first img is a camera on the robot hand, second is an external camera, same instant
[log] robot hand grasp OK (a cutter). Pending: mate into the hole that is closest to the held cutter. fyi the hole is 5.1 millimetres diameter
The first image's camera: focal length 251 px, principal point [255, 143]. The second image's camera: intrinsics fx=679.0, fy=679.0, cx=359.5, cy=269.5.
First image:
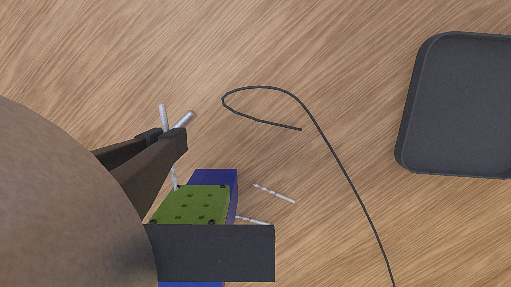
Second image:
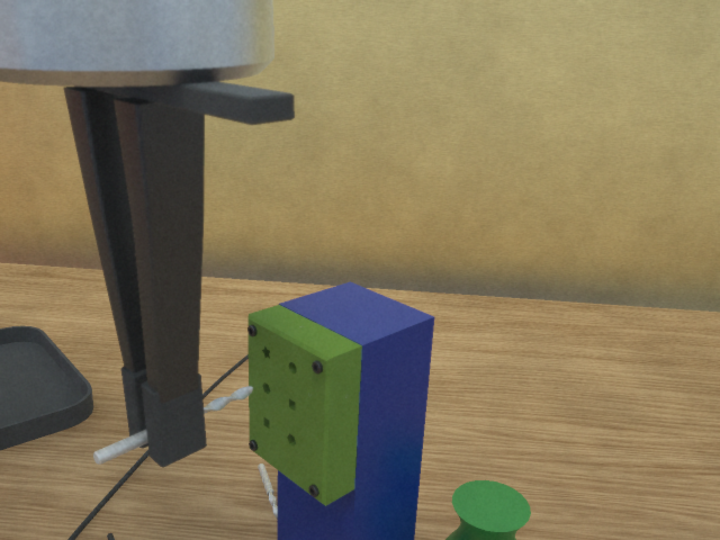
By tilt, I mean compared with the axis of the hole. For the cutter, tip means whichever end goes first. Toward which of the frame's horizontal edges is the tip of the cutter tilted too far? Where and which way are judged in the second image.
Toward the top edge

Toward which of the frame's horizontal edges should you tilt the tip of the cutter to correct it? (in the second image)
Toward the bottom edge

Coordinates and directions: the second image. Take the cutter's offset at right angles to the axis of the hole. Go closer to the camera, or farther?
Closer.

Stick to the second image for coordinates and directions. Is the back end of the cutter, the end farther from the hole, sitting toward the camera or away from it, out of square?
Toward the camera

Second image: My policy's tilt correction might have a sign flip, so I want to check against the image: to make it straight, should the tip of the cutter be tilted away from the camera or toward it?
The tip should be tilted toward the camera.

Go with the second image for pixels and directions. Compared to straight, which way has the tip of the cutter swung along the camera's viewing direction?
Away from the camera

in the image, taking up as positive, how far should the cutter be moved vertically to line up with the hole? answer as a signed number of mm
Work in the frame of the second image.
+2.0 mm

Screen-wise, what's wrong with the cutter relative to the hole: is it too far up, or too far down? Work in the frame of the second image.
It's too far down on the screen.

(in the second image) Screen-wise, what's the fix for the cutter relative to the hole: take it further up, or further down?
Take it further up on the screen.
